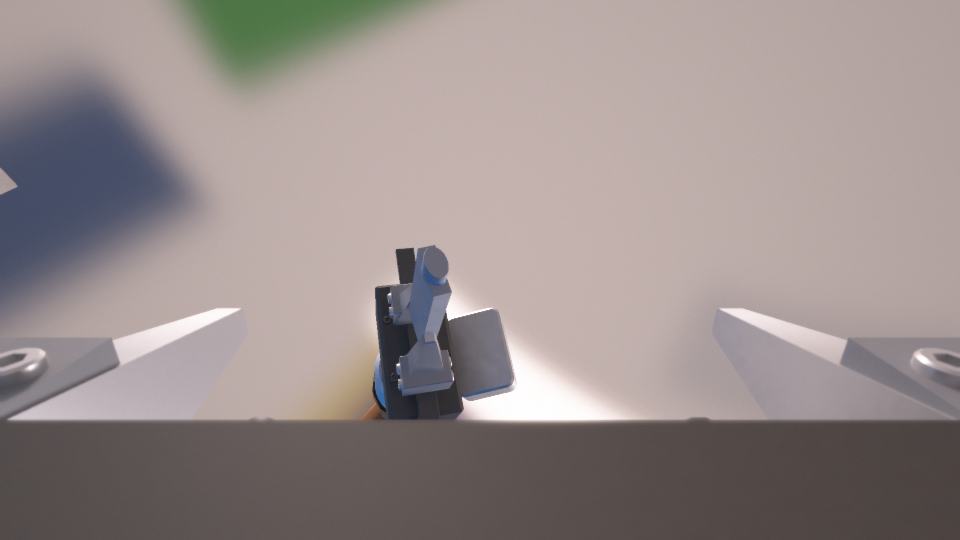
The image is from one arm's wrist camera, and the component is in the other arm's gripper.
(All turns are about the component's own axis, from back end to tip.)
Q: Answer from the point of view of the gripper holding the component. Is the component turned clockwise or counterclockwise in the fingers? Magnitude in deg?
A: clockwise, 8°
